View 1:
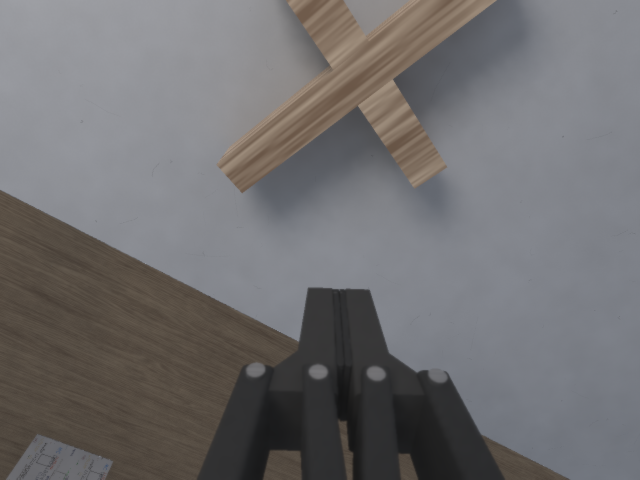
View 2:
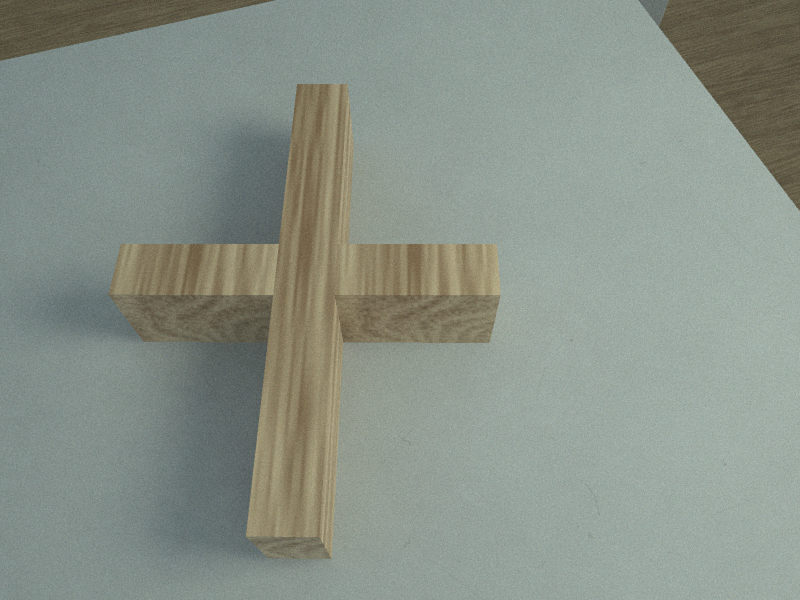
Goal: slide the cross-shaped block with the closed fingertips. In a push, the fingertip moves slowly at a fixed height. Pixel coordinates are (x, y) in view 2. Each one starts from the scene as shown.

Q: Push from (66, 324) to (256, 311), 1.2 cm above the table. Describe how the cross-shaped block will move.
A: It slides along with almost no turn.

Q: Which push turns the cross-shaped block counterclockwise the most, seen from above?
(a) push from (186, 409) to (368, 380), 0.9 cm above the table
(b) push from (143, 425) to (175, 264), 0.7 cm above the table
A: (a)

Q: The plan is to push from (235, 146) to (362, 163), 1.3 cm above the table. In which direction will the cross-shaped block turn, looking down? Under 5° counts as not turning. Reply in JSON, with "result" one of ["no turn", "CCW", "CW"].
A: {"result": "CW"}

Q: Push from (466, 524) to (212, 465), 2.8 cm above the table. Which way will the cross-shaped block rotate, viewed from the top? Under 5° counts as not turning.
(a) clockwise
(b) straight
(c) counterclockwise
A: a

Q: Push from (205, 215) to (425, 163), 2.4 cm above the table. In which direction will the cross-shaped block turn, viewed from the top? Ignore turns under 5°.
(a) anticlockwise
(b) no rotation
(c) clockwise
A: c

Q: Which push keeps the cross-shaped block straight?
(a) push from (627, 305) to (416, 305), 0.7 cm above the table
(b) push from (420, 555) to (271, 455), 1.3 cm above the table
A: (a)
